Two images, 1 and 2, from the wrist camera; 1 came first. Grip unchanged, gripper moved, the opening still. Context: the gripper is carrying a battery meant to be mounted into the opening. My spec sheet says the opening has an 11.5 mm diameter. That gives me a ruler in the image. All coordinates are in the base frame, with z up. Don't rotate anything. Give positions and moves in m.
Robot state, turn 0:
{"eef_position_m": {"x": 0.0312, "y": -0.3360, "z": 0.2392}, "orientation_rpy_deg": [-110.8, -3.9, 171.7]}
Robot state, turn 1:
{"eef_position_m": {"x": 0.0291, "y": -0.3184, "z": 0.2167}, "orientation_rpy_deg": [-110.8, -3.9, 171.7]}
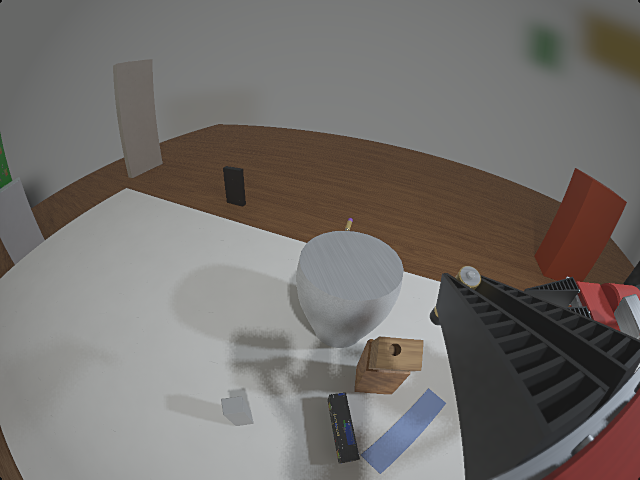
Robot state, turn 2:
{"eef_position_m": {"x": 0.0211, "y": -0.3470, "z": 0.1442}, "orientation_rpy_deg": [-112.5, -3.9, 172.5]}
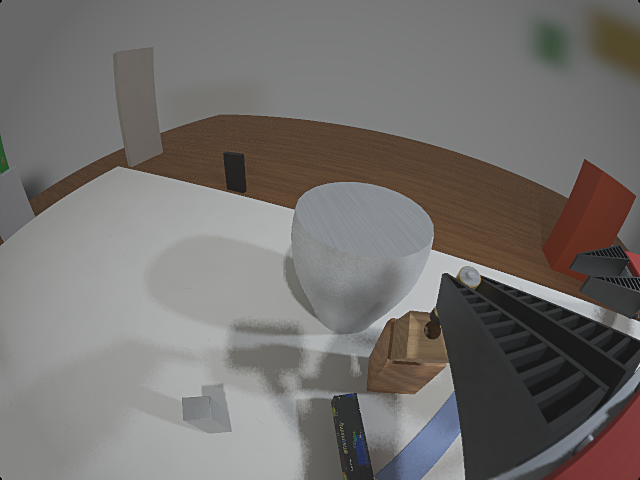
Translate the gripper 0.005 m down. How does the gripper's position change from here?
{"x": 0.0000, "y": 0.0000, "z": -0.0050}
